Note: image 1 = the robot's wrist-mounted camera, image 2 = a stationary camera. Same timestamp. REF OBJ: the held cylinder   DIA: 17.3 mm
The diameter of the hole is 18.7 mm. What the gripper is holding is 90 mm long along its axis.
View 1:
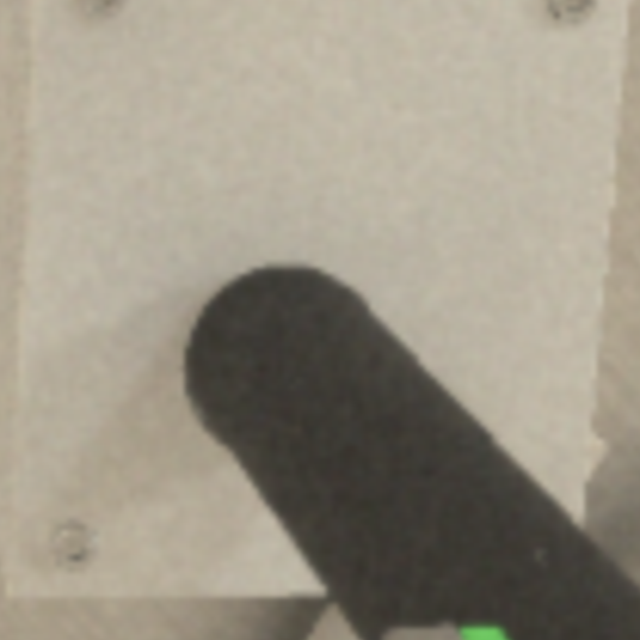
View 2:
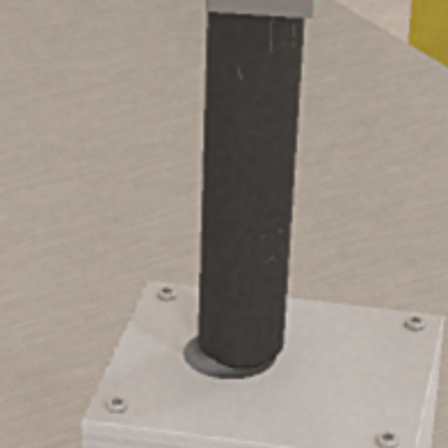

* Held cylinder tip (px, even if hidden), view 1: x=274, y=348
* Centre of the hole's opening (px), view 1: x=285, y=366
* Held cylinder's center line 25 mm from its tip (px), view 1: x=360, y=453
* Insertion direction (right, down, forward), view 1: [-0.07, -0.20, 0.98]
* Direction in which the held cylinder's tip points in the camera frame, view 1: [-0.10, -0.18, 0.98]
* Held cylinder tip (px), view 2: x=240, y=349
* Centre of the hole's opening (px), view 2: x=230, y=353
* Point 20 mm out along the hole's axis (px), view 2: x=231, y=265
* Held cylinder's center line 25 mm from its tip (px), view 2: x=245, y=241
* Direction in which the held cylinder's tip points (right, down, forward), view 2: [-0.03, 0.77, 0.63]
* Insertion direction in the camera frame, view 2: [-0.01, 0.80, 0.60]
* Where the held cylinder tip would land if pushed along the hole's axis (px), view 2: x=240, y=351
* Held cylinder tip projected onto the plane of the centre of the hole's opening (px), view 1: x=273, y=346
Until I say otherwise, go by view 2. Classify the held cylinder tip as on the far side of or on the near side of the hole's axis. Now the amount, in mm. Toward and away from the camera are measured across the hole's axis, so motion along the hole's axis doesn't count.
1 mm to the far side
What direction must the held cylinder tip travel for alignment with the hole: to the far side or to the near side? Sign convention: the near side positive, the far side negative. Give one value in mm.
+1
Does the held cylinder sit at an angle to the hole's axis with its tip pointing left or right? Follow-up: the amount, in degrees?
1° left
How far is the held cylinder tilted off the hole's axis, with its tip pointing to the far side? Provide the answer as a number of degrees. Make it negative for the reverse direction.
+2
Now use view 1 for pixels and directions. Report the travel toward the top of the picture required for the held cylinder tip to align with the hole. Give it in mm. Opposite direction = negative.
-2
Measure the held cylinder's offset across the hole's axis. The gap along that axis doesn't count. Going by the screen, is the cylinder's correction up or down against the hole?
The correction is down on the screen.
